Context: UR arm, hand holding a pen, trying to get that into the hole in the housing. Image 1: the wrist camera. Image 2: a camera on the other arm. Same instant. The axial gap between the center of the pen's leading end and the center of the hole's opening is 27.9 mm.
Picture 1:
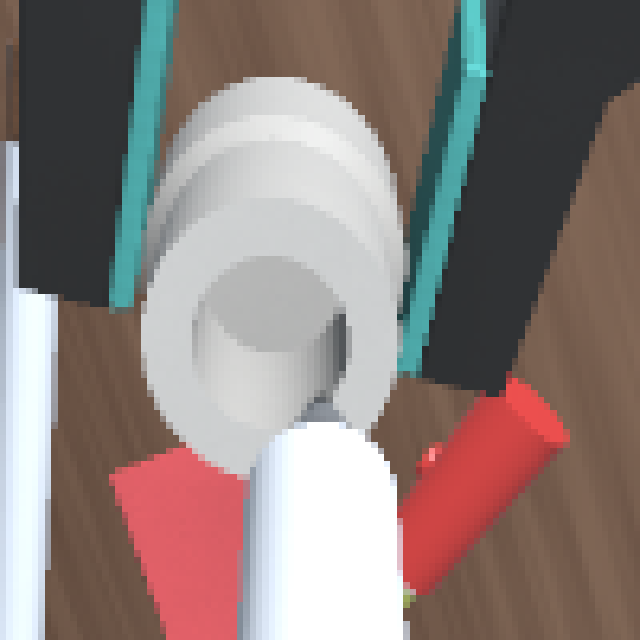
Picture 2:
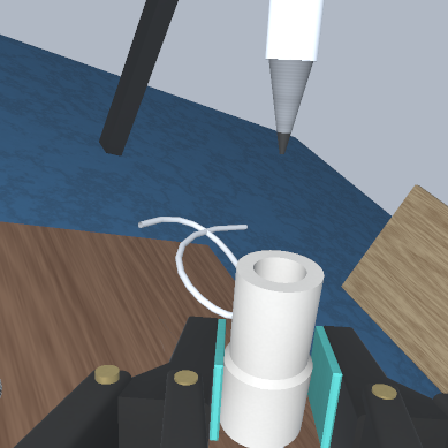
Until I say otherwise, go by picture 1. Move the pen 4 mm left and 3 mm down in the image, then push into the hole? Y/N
No. Swing the pen's rear end 5° up in the image, pivoting on its leading end. Then make that move, and slide it straight in.
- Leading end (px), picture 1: (320, 399)
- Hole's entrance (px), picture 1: (270, 344)
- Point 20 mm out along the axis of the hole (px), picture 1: (266, 415)
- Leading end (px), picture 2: (281, 154)
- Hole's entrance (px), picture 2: (279, 269)
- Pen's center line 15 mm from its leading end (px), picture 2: (289, 71)
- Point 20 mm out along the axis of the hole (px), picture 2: (291, 187)
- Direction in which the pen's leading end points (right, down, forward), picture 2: [-0.05, 0.91, 0.41]
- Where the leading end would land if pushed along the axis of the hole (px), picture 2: (267, 276)
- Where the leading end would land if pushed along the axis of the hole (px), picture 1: (318, 302)
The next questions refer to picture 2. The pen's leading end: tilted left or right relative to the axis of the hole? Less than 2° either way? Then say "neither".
neither
